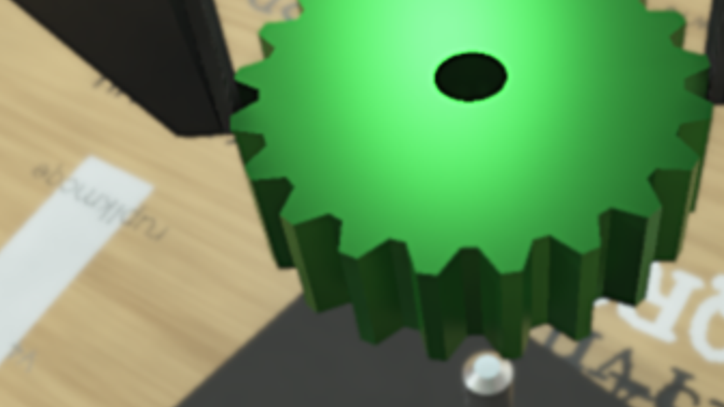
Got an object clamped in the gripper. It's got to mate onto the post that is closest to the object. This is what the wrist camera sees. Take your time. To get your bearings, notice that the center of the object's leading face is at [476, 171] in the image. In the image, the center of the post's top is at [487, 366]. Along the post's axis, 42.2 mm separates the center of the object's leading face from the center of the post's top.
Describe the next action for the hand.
It's lined up and straight, so push it straight on.
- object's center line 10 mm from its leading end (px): [472, 108]
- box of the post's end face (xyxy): [474, 355, 500, 378]
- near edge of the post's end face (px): [487, 378]
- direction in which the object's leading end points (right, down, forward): [0.06, 0.60, 0.80]
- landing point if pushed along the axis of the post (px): [487, 366]
